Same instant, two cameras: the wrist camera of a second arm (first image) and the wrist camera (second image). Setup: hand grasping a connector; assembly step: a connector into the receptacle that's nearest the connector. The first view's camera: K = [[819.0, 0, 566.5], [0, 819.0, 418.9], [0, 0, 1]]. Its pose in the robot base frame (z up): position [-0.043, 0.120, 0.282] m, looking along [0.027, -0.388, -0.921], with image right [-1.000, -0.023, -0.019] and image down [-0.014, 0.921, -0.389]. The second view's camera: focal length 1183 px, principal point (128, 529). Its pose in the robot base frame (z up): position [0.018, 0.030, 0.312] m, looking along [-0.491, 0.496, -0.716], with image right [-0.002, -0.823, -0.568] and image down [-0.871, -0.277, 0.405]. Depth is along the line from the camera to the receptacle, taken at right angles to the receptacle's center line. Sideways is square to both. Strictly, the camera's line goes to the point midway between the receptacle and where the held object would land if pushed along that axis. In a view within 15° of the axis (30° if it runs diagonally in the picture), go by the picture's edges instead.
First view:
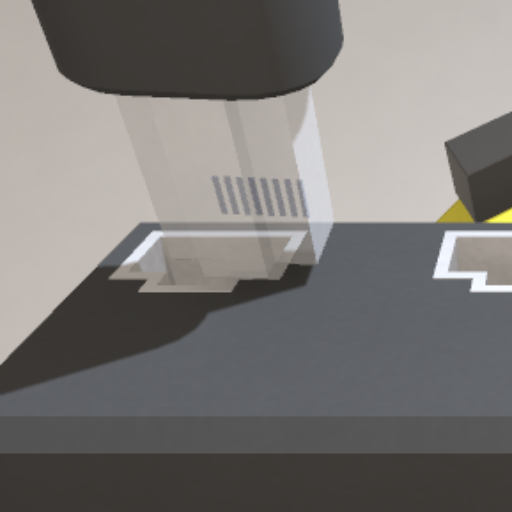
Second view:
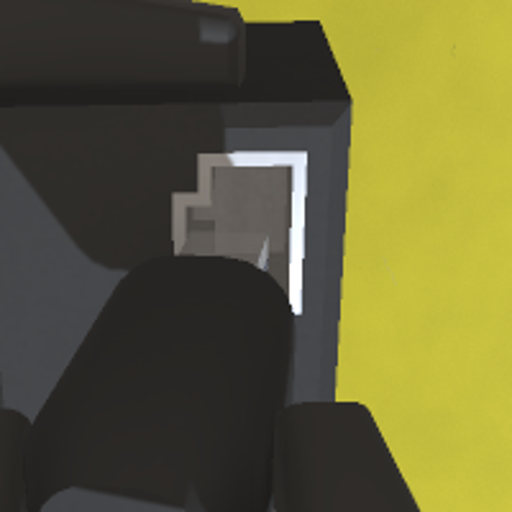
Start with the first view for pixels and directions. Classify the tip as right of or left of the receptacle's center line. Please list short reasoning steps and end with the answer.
Tip at (256, 241), receptacle at (213, 254)
Gap along the axis ≈ 2.1 mm
Pushed straight in, it lands at (262, 263)
Its miss has a component of 44.8 px right
Scale that way ≈ 12.33 px/mm
Offset = 44.8 / 12.33 = 3.6 mm
Answer: Right

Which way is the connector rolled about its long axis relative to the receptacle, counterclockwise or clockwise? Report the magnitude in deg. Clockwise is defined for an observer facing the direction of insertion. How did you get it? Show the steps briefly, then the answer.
Across its tip, its midline runs from (186, 238) to (326, 244)
Matched to the receptacle, that would run from (186, 238) to (326, 244)
So it's rolled about 0°
Answer: 0°

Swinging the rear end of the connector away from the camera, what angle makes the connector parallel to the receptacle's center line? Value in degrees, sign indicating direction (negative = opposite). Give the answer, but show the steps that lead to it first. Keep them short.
Tip at (256, 241)
10 mm back along its center line: (226, 126)
If it were straight, that would be at (225, 119)
The difference has a component of 5.4 px closer to the camera
At about 4.17 px/mm, that's 5.4 / 4.17 = 1.3 mm
Its rear end leans asin(1.3 / 10) = 7° that way, so its tip points farther from the camera
Answer: +7

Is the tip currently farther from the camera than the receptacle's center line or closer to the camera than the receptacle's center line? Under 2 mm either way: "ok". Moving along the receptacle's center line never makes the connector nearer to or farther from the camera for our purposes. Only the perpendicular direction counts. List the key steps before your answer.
The first view: tip at (256, 241), receptacle at (213, 254)
The second view: tip at (228, 296), receptacle at (250, 235)
Let g be the gap along the axis, d the offset away from the first view's camera, and s the offset to the right in the first view
s ≈ 3.6 mm
In the first view it looks 0.4 mm out along the axis: 0.91 g + 0.41 d - 0.01 s = 0.4
In the second view it looks -1.9 mm across the axis (right is positive): 0.92 d + 0.39 s = -1.9
Solving: g = 2.1 mm, d = -3.6 mm
Answer: Closer
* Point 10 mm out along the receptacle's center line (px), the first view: (179, 138)
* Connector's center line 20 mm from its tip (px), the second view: (190, 395)
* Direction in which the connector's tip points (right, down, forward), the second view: [0.21, -0.53, 0.82]
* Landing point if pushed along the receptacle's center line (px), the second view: (228, 289)

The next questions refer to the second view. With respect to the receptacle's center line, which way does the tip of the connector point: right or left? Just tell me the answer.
Right

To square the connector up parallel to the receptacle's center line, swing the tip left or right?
Left
